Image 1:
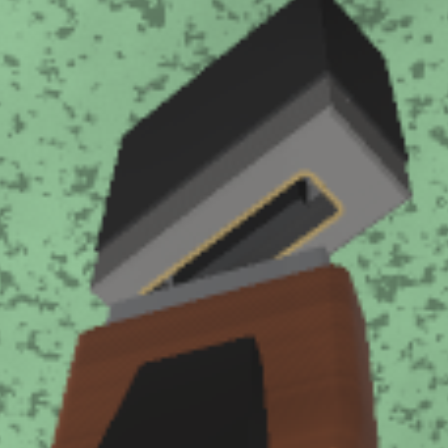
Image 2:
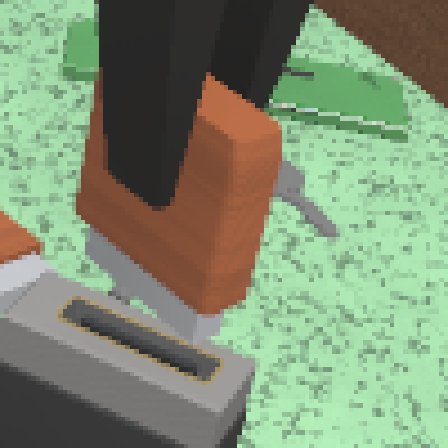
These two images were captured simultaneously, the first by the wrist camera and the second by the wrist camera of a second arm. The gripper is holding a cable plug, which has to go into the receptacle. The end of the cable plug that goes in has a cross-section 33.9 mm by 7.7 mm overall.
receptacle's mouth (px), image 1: [238, 254]
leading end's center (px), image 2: [150, 293]
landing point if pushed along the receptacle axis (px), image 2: [138, 345]
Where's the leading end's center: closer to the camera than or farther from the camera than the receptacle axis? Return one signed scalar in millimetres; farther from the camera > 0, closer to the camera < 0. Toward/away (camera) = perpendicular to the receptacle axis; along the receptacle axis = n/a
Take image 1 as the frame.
-1.0
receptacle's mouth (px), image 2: [139, 339]
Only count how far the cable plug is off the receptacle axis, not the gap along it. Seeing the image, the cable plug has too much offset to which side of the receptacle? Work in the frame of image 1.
The left
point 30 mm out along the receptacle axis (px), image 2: [165, 221]
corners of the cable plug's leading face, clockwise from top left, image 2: [82, 254], [110, 244], [220, 334], [192, 346]
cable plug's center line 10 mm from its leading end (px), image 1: [220, 333]
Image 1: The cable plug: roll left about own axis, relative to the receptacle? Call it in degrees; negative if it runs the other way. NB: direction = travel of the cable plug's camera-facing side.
-22
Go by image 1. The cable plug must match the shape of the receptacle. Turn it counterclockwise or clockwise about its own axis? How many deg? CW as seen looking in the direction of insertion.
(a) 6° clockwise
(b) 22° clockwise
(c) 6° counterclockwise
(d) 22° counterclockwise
d
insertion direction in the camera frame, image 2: [-0.08, 0.72, 0.69]
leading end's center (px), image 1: [223, 295]
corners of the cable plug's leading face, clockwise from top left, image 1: [108, 303], [324, 244], [339, 287], [127, 343]
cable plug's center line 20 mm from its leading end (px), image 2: [167, 212]
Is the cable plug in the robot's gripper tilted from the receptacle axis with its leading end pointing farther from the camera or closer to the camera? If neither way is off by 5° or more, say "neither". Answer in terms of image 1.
neither
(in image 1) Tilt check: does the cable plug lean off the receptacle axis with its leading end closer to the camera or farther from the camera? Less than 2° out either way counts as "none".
none
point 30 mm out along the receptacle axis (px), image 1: [233, 366]
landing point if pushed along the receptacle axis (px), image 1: [225, 248]
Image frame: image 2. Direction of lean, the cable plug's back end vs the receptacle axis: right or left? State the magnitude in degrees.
0°
